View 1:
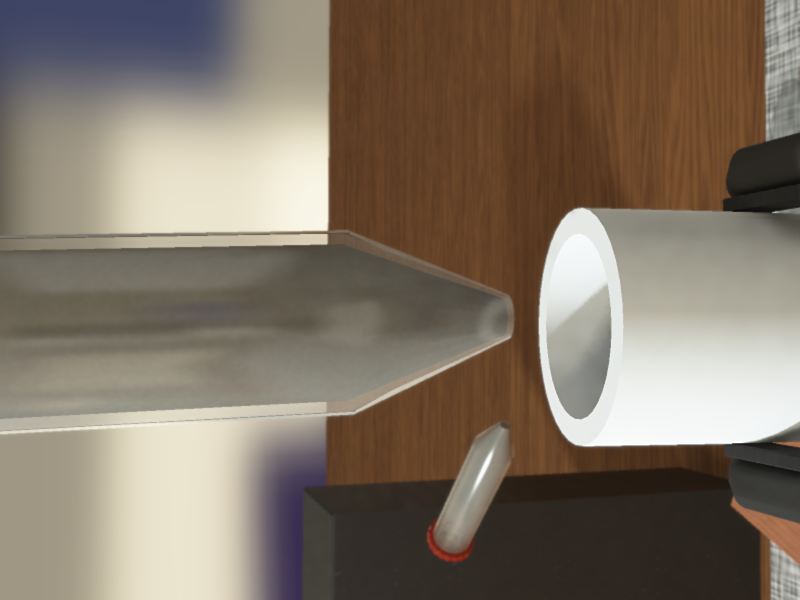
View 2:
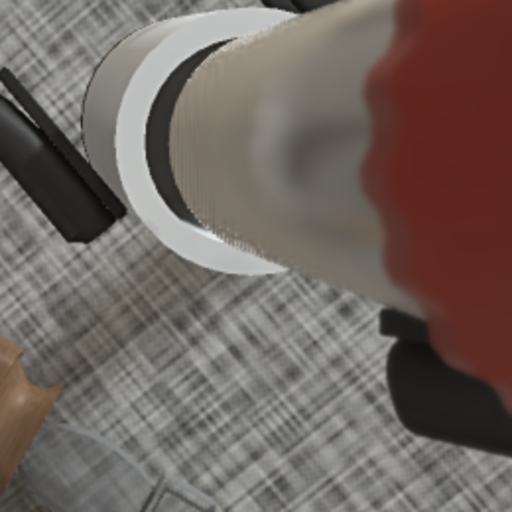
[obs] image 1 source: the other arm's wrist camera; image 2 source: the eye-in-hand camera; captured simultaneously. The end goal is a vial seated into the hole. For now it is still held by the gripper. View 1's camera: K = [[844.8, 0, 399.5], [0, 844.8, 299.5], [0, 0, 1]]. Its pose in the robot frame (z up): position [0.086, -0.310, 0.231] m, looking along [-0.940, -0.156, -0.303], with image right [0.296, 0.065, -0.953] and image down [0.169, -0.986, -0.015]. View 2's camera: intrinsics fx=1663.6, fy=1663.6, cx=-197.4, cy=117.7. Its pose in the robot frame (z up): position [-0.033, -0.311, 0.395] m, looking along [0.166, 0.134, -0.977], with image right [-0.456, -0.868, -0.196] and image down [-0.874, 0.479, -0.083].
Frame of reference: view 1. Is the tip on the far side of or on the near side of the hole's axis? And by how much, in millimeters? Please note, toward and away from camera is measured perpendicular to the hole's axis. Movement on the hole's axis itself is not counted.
1.7 mm to the near side
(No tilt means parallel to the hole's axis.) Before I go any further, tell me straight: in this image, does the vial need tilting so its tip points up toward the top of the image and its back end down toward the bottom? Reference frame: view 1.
No
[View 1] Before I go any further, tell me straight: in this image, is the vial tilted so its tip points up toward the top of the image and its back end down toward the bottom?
Yes
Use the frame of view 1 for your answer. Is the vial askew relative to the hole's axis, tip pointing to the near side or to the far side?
Far side
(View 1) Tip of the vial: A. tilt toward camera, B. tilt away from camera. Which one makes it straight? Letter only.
A
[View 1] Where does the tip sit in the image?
(507, 316)
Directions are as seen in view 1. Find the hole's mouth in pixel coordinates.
(575, 326)
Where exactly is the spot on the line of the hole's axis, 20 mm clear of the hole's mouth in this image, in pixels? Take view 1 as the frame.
(446, 326)
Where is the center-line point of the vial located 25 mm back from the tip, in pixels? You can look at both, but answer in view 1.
(339, 322)
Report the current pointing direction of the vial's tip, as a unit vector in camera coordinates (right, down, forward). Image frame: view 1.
[0.98, -0.03, 0.18]
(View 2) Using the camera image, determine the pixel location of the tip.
(249, 143)
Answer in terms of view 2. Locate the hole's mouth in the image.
(251, 141)
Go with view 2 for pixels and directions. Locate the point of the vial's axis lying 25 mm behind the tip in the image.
(289, 143)
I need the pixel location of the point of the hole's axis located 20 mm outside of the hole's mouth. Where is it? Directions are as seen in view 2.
(280, 150)
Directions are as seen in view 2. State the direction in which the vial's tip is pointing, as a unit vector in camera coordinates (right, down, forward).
[0.09, 0.01, 1.00]
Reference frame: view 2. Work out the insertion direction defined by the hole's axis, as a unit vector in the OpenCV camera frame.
[0.09, -0.04, 0.99]
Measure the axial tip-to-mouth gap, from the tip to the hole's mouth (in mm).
11.1
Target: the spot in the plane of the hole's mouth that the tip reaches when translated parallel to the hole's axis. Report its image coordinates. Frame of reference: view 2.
(234, 138)
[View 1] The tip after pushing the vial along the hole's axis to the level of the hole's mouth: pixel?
(579, 316)
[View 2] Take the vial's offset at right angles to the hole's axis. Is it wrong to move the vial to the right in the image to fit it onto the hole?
No
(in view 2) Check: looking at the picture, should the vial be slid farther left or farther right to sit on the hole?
Farther right
